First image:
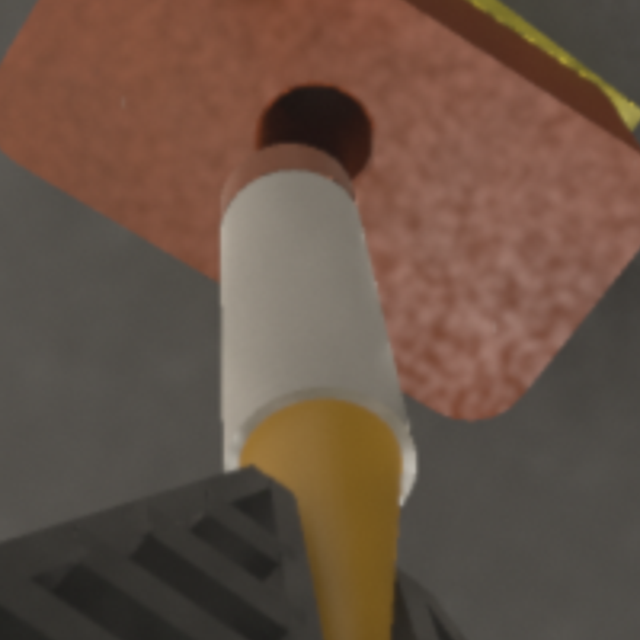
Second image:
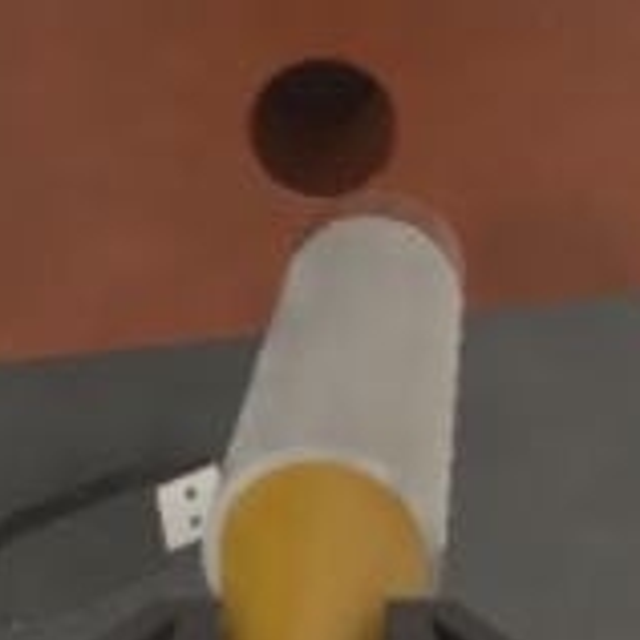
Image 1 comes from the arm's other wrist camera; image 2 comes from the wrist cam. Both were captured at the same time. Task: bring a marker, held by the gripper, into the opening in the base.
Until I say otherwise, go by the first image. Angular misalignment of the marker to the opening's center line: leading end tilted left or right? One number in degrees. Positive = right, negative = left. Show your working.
Leading end at (287, 203)
50 mm back along its center line: (315, 427)
If it were straight, that would be at (262, 400)
The difference has a component of 56.0 px right
At about 10.5 px/mm, that's 56.0 / 10.5 = 5.3 mm
Its rear end leans asin(5.3 / 50) = 6° that way, so its leading end points left
Answer: -6

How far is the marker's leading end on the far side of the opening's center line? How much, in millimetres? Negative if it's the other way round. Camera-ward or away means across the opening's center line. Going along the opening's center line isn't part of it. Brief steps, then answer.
The first image: leading end at (287, 203), opening at (315, 141)
The second image: leading end at (379, 265), opening at (322, 131)
Let g be the gap along the axis, d the offset away from the first image's camera, and s the offset to the right in the first image
s ≈ -3.1 mm
In the first image it looks 8.4 mm out along the axis: 0.33 g + 0.94 d + 0.02 s = 8.4
In the second image it looks 14.3 mm out along the axis: 0.28 g - 0.82 d + 0.5 s = 14.3
Solving: g = 40.9 mm, d = -5.4 mm
Answer: -5.4

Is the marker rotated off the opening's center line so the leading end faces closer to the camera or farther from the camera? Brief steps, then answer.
If it were straight, the marker would be seen about 22° from end-on
It's seen about 26° from end-on
Its rear end leans 26 - 22 = 4° farther from the camera, so its leading end points closer to the camera
Answer: Closer
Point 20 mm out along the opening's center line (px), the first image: (312, 185)
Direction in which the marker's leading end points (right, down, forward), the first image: [-0.08, -0.37, 0.92]
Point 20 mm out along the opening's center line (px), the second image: (324, 179)
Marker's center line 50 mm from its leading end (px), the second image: (330, 509)
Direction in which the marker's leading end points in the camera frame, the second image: [0.12, -0.28, 0.95]
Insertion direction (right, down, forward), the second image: [0.00, -0.26, 0.97]
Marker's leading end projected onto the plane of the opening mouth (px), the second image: (365, 150)
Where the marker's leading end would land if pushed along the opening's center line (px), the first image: (299, 108)

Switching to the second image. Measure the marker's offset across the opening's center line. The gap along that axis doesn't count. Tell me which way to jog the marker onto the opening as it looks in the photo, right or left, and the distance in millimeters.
Left, 5.3 millimeters

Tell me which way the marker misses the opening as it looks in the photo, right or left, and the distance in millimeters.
Right, 5.3 millimeters
